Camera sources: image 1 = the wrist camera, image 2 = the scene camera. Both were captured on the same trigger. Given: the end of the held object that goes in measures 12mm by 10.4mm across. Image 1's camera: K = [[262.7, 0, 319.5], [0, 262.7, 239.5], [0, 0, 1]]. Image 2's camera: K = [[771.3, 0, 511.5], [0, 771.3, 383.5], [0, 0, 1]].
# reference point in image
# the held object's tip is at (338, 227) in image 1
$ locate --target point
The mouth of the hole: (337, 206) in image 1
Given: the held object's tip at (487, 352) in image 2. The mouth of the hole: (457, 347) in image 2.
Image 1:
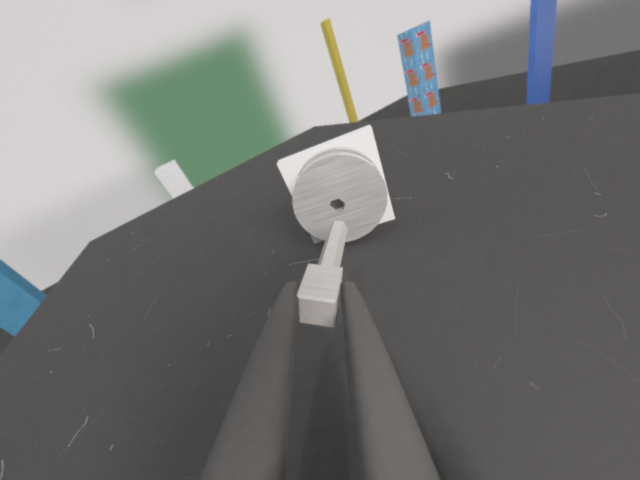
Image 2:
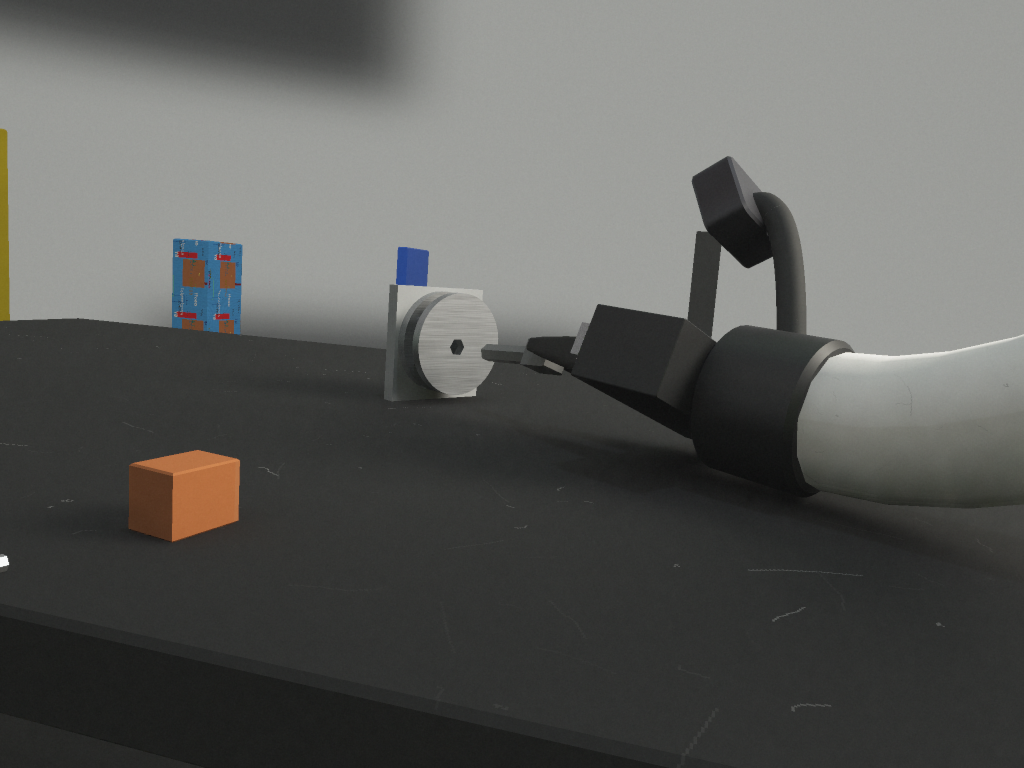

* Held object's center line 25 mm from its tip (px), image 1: (333, 247)
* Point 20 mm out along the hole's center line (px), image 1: (338, 218)
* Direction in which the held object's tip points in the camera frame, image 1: [0.18, -0.52, 0.84]
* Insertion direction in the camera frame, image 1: [0.02, -0.54, 0.84]
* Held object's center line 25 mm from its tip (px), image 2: (508, 354)
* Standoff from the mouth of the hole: 33.0 mm
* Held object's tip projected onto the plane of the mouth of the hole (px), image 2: (456, 347)
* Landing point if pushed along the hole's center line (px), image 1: (337, 206)
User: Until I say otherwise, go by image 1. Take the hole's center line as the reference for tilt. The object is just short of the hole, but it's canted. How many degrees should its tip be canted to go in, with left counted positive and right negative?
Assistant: +9°
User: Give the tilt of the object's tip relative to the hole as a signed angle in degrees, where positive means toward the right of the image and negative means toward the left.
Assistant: +9°
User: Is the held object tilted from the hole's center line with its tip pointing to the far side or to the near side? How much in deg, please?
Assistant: 2 degrees to the far side
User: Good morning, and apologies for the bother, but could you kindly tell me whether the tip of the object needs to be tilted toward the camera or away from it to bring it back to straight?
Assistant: Toward
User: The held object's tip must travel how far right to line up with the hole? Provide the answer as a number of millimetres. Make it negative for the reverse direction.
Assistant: 0.2
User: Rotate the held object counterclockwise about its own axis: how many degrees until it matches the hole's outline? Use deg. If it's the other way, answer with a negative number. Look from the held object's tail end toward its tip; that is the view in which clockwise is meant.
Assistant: 21
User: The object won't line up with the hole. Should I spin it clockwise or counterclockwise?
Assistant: Spin it 21° counterclockwise.
